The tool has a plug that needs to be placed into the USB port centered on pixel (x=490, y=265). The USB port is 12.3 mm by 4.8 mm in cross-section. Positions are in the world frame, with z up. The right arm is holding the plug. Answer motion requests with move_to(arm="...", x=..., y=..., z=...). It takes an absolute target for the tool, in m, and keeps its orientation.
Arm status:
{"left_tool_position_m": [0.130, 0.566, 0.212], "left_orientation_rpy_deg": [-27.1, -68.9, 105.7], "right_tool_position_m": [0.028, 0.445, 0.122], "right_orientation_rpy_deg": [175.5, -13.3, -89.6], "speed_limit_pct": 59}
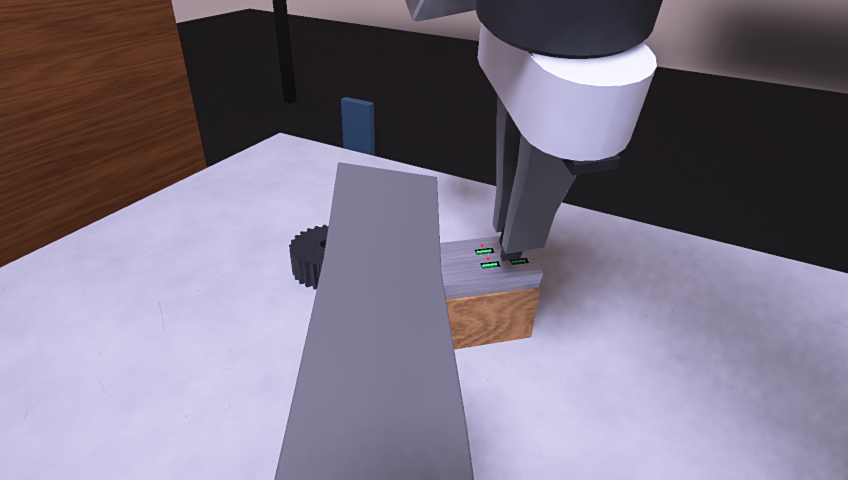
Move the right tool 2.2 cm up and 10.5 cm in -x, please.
move_to(arm="right", x=-0.077, y=0.445, z=0.144)
